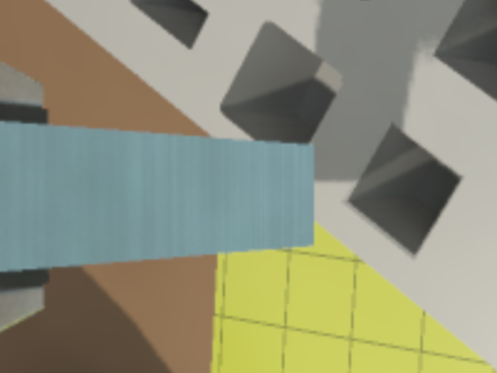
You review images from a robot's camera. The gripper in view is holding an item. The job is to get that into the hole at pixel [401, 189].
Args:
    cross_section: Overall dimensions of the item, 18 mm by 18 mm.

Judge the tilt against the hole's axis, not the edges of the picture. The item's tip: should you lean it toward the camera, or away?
toward
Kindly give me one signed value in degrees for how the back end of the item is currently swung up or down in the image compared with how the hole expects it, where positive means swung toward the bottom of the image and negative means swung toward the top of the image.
-3°
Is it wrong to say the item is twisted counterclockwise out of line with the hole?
No
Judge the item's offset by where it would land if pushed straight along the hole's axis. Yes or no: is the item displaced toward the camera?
No
